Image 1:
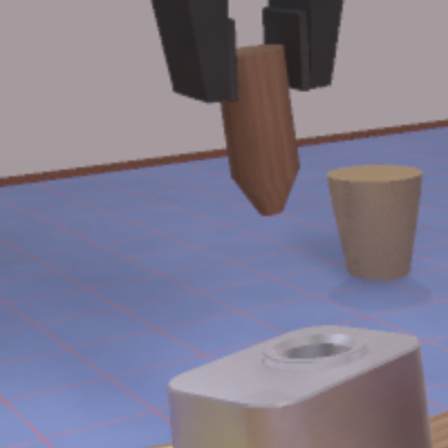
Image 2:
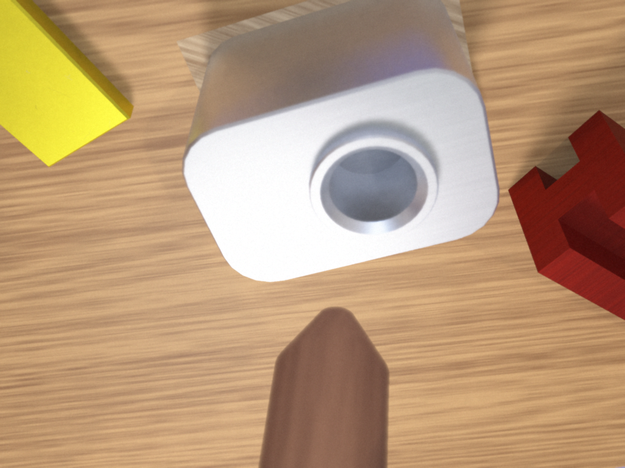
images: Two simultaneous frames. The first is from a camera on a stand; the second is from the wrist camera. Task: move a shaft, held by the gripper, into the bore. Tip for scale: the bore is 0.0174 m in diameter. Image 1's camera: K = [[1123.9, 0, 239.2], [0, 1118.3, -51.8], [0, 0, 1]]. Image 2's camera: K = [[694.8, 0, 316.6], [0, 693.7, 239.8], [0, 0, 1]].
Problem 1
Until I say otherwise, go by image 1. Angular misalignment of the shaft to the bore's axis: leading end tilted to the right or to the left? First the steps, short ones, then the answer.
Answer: Leading end at [271, 212]
30 mm back along its center line: [253, 90]
If it were straight, that would be at [257, 87]
The difference has a component of 3.9 px to the left
At about 4.15 px/mm, that's 3.9 / 4.15 = 0.9 mm
Its tail end leans asin(0.9 / 30) = 2° that way, so its leading end points to the right
Answer: right

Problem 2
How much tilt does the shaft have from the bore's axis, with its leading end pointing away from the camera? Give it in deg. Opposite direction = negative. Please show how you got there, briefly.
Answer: If it were straight, the shaft would be seen about 82° from end-on
It's seen about 74° from end-on
Its tail end leans 82 - 74 = 8° nearer to the camera, so its leading end points further from the camera
Answer: 8

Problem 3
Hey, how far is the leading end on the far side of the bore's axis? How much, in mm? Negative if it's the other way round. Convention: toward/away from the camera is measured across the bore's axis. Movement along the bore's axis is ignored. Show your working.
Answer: Image 1: leading end at [271, 212], bore at [314, 346]
Image 2: leading end at [336, 318], bore at [373, 192]
Let g be the gap along the axis, d the offset away from image 1's camera, and s the offset to the right in image 1
s ≈ -6.9 mm
In image 1 it looks 31.3 mm out along the axis: 0.97 g + 0.25 d = 31.3
In image 2 it looks 18.9 mm out along the axis: 0.58 g - 0.64 d + 0.5 s = 18.9
Solving: g = 33.5 mm, d = -4.6 mm
Answer: -4.6
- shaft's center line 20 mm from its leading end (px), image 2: [326, 432]
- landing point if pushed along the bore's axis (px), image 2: [331, 195]
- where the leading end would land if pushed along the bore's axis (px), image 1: [286, 354]
